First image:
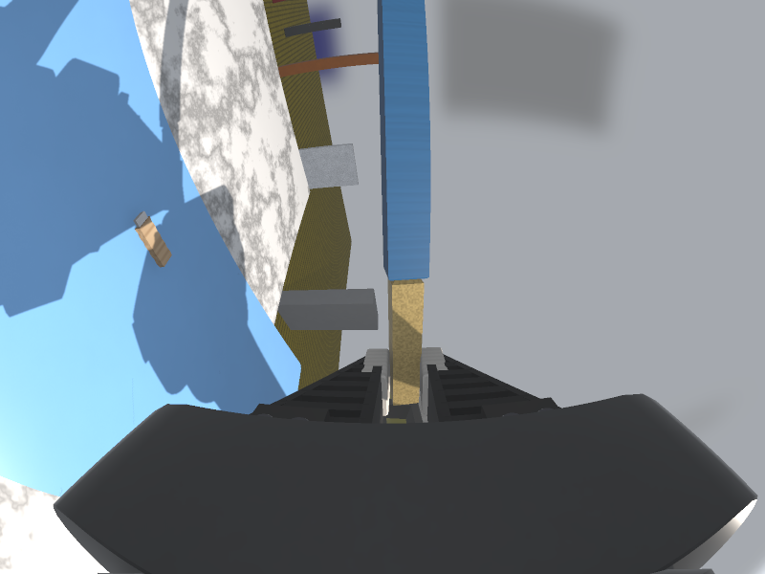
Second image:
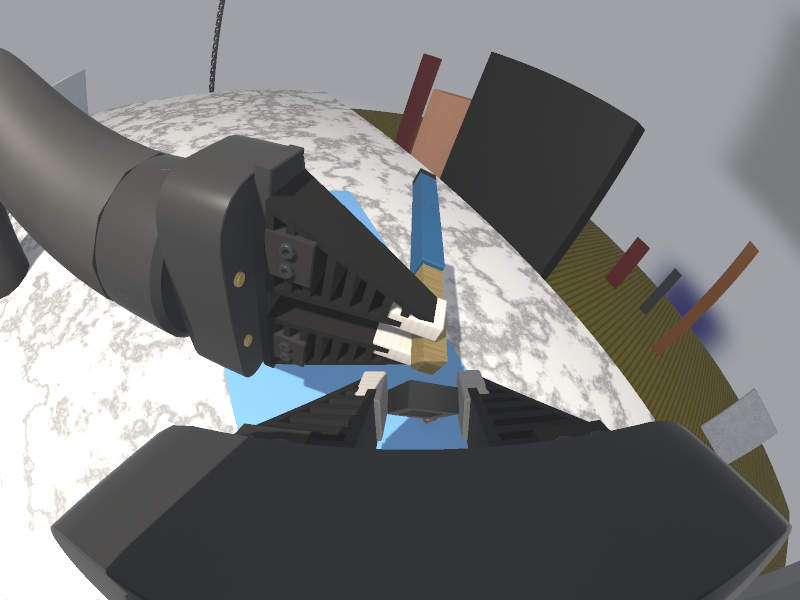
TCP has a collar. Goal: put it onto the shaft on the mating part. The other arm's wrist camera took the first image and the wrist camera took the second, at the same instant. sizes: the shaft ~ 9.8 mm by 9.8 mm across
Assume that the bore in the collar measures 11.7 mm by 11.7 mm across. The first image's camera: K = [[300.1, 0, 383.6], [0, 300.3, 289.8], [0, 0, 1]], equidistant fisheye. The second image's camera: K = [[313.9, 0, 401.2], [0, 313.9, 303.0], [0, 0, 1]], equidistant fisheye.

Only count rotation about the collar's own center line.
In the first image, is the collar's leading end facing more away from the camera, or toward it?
Toward
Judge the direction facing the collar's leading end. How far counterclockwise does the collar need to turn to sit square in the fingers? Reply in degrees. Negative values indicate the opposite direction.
-28
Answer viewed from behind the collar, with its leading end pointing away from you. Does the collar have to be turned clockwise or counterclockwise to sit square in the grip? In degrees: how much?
28° counterclockwise
